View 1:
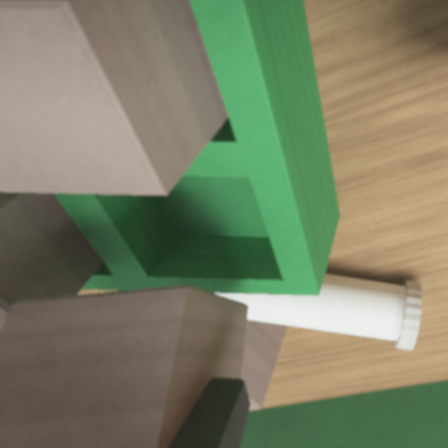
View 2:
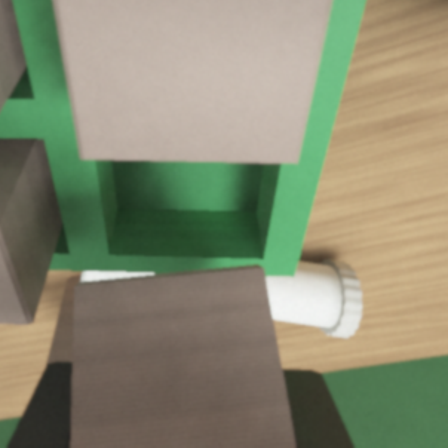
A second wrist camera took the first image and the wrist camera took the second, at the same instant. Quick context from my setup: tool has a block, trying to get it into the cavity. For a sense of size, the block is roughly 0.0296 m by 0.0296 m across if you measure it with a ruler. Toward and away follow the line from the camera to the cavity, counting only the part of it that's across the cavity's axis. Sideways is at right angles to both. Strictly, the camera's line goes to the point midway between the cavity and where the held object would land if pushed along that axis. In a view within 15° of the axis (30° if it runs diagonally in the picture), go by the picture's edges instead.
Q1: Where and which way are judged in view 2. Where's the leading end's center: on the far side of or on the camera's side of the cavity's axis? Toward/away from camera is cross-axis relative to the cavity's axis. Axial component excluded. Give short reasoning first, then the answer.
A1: View 2: leading end at [170, 283], cavity at [186, 205]
View 1: leading end at [150, 301], cavity at [192, 232]
Let g be the gap along the axis, d the offset away from view 2's camera, and s the offset to the right in view 2
s ≈ -2.8 mm
In view 2 it looks 13.9 mm out along the axis: 0.76 g + 0.64 d + 0.01 s = 13.9
In view 1 it looks 0.4 mm across the axis (right is positive): 0.59 d + 0.81 s = 0.4
Solving: g = 14.5 mm, d = 4.5 mm
Answer: Far side

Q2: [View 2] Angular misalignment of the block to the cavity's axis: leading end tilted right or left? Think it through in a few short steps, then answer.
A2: Leading end at [170, 283]
20 mm back along its center line: [180, 416]
If it were straight, that would be at [164, 409]
The difference has a component of 16.0 px right
At about 6.45 px/mm, that's 16.0 / 6.45 = 2.5 mm
Its back end leans asin(2.5 / 20) = 7° that way, so its leading end points left
Answer: Left

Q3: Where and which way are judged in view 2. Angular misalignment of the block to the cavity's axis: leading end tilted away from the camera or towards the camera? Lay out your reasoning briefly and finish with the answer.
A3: If it were straight, the block would be seen about 59° from end-on
It's seen about 84° from end-on
Its back end leans 84 - 59 = 25° away from the camera, so its leading end points towards the camera
Answer: Towards
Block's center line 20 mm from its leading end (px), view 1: [123, 420]
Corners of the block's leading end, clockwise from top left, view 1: [21, 299], [186, 284], [245, 303], [123, 314]
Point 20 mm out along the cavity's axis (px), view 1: [139, 316]
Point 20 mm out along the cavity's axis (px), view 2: [185, 299]
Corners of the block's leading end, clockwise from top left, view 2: [80, 281], [257, 263], [235, 284], [103, 297]
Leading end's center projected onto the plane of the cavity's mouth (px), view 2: [172, 219]
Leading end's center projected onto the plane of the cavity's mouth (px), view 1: [186, 245]
